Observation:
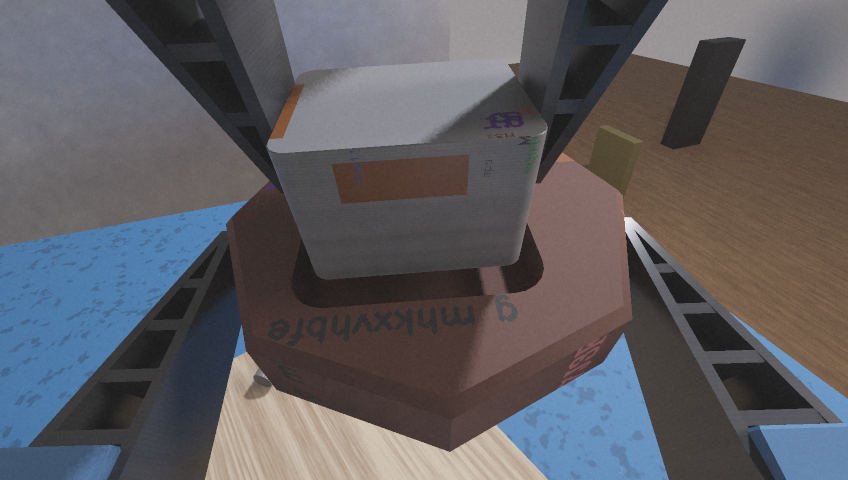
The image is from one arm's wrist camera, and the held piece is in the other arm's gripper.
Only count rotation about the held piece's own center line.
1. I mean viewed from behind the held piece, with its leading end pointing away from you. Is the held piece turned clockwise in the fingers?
no
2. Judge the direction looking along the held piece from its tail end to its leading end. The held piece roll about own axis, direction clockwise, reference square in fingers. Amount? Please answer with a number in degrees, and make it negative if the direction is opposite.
-3
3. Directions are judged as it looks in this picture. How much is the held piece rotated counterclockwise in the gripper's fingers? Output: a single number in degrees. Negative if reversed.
+3
